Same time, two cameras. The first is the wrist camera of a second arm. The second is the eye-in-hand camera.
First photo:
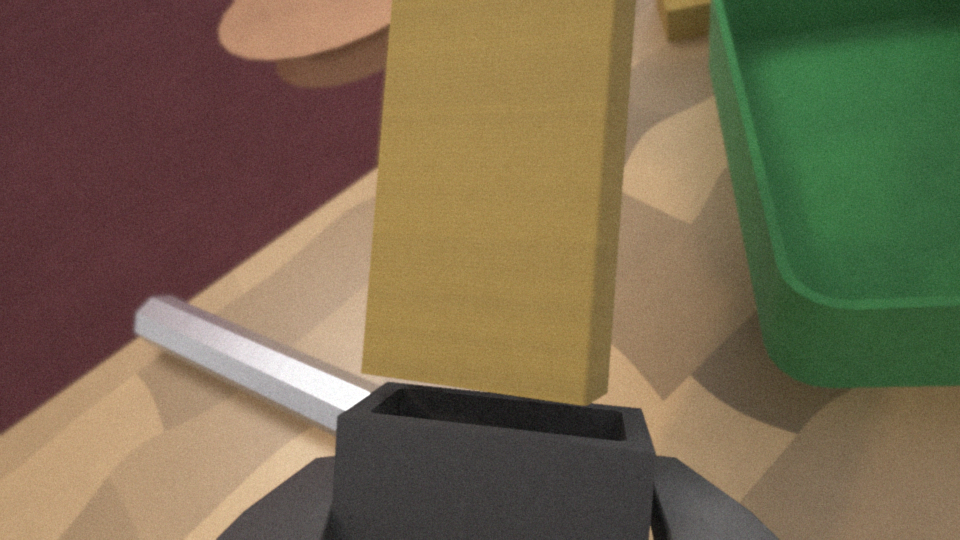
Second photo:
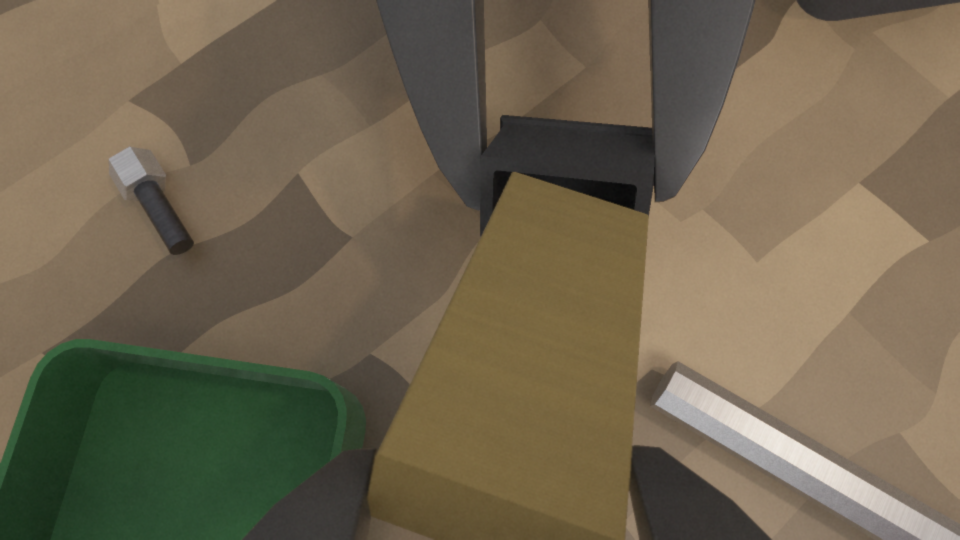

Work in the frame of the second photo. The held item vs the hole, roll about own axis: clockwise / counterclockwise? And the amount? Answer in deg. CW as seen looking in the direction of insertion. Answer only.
13.1 degrees clockwise
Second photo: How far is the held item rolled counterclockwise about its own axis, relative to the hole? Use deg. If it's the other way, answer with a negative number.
-13.1
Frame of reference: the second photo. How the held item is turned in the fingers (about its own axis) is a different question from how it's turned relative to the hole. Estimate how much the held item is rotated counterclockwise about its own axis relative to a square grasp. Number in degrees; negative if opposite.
-14.5
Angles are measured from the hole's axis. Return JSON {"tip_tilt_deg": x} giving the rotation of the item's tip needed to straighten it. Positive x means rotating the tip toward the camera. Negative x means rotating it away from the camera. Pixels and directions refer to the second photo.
{"tip_tilt_deg": -4.4}
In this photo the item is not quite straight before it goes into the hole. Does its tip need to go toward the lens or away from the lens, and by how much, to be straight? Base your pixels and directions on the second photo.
Away from the lens, 4.4°
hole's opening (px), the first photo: (501, 411)
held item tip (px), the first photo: (484, 382)
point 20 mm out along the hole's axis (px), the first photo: (510, 275)
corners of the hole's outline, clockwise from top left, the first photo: (368, 412), (400, 387), (621, 411), (627, 442)
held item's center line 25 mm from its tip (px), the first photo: (497, 215)
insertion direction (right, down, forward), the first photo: [-0.07, 1.00, 0.05]
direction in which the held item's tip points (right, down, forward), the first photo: [-0.08, 1.00, -0.03]
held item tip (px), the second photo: (571, 218)
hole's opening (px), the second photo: (561, 206)
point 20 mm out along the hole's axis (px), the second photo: (549, 242)
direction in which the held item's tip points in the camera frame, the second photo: [0.24, -0.55, 0.80]
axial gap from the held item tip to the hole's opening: 3.8 mm
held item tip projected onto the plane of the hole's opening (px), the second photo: (573, 212)
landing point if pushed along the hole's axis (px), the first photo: (482, 407)
